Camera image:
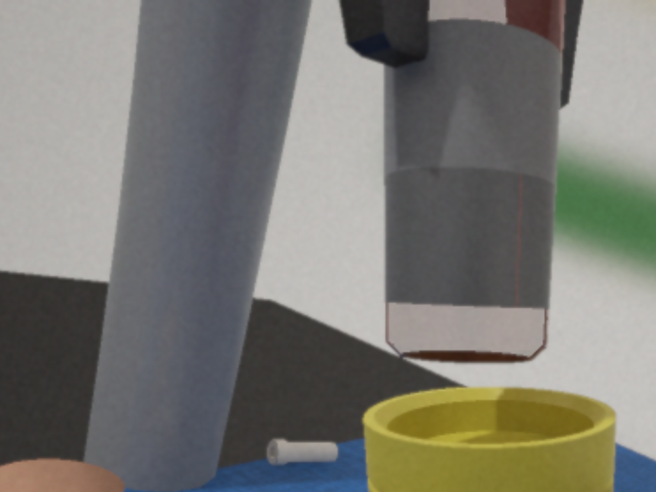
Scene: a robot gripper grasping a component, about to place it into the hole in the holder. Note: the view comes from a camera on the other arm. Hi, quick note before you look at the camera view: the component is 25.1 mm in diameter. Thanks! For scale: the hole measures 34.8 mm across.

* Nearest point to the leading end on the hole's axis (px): (490,352)
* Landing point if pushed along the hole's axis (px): (468,417)
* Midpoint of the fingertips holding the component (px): (474,87)
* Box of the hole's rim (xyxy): [387, 390, 594, 439]
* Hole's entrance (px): (490,410)

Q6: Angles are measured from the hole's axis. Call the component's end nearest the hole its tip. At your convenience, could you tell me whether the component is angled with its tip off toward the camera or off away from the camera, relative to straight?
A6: Toward
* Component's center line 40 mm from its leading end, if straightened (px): (460,70)

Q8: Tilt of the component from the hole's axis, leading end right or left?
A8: Left

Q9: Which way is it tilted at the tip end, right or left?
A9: left
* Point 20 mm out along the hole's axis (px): (489,289)

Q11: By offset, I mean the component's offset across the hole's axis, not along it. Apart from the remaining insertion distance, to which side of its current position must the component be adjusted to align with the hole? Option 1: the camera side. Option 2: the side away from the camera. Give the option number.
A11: 2

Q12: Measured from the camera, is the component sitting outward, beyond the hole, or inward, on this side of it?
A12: Inward

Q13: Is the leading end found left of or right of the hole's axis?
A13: Left

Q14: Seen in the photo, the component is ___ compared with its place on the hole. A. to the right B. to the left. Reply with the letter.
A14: B
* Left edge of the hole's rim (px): (387,412)
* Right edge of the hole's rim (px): (592,409)
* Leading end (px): (466,356)
